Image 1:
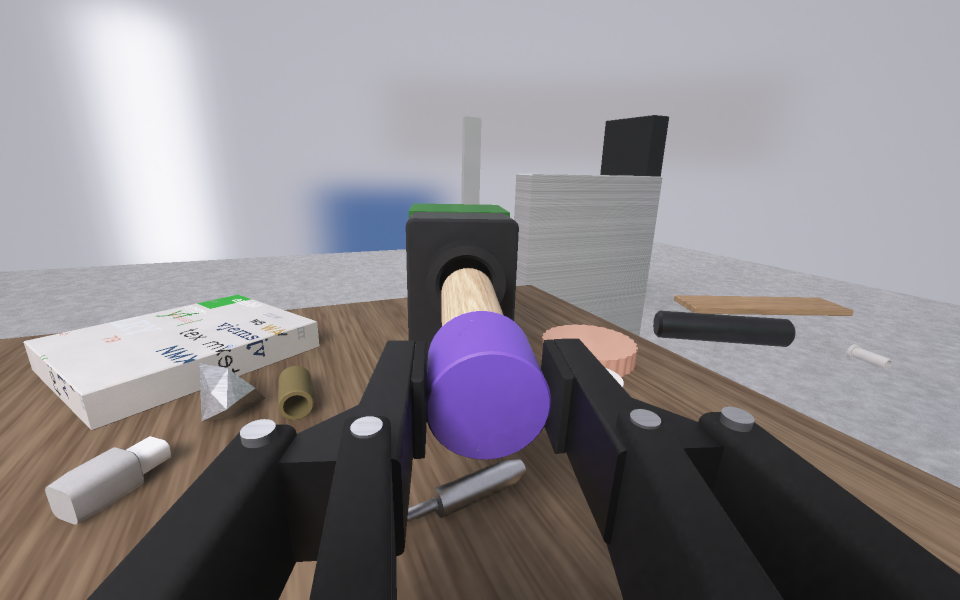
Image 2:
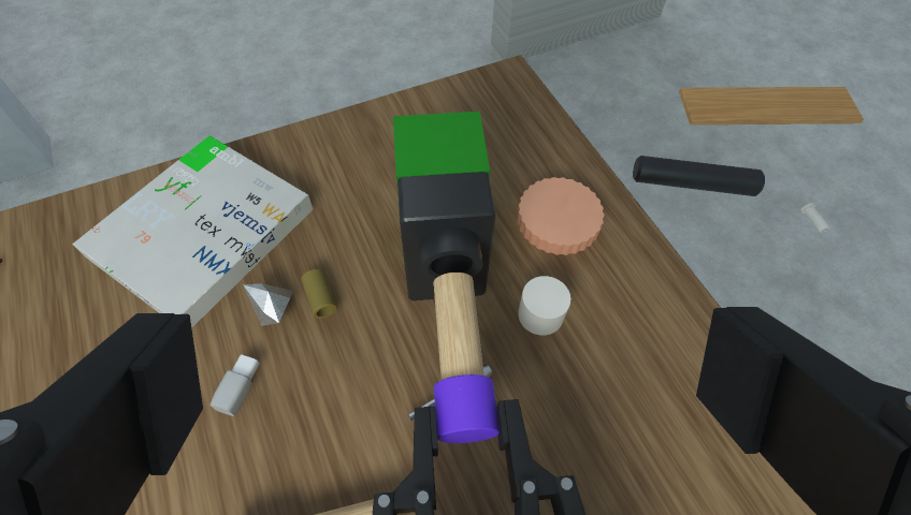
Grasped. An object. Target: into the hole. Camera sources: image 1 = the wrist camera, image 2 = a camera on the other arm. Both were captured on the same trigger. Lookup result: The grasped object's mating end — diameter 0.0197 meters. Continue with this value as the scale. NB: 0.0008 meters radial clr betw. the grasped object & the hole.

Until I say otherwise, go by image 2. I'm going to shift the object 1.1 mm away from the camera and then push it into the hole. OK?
No. That move goes the wrong way. Tilt the object's back end 3° toward the camera, pivoting on its tip. Shift the object 1.1 mm toward the camera. Then push it straight in.
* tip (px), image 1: [467, 293]
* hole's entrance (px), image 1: [466, 285]
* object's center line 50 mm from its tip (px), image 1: [478, 354]
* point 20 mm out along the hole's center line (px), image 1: [470, 300]
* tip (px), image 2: [453, 281]
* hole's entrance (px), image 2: [451, 267]
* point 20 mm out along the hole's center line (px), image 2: [455, 302]
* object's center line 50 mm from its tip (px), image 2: [462, 379]
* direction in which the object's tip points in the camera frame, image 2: [-0.09, -0.87, 0.49]
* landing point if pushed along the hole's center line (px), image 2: [451, 268]
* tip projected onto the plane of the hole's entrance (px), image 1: [466, 288]
